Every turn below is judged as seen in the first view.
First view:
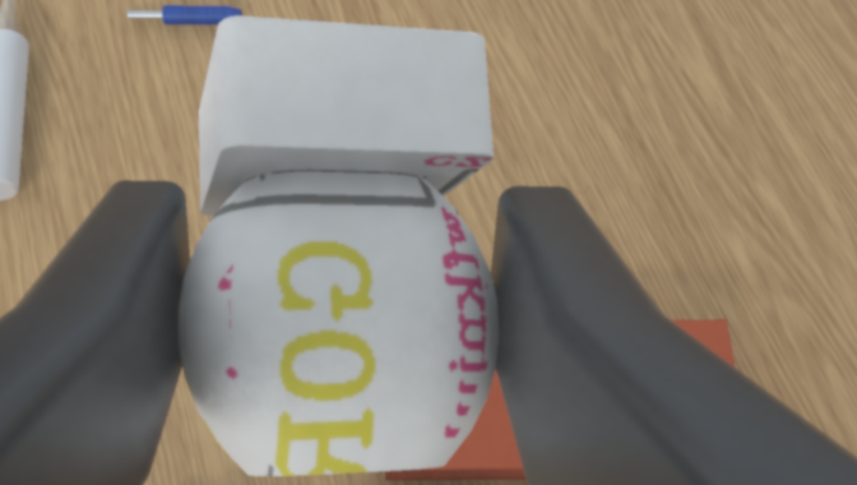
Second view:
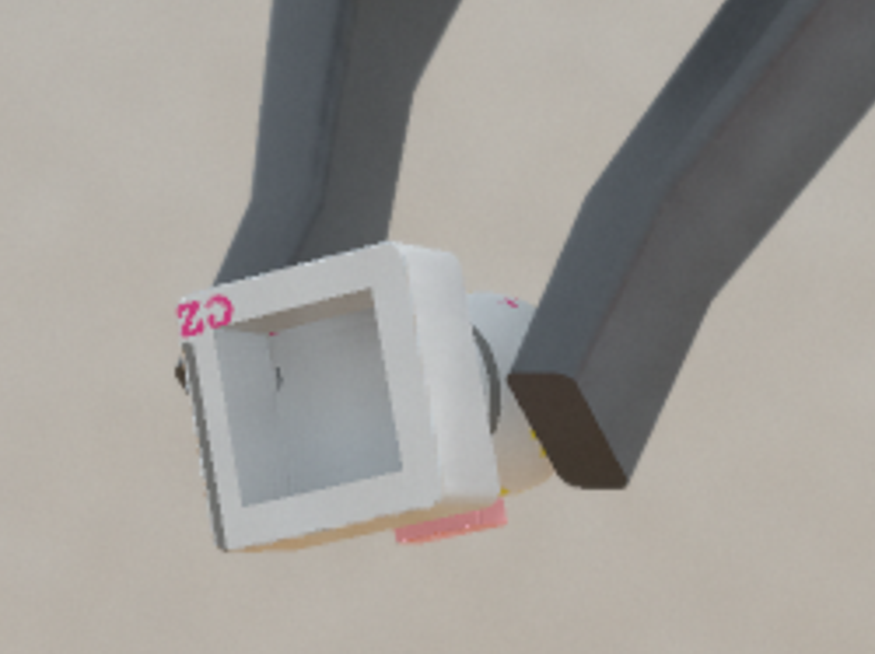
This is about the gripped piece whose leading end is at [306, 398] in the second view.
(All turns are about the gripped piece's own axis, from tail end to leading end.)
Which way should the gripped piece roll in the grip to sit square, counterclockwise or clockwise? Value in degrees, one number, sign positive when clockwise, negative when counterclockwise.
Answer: -13
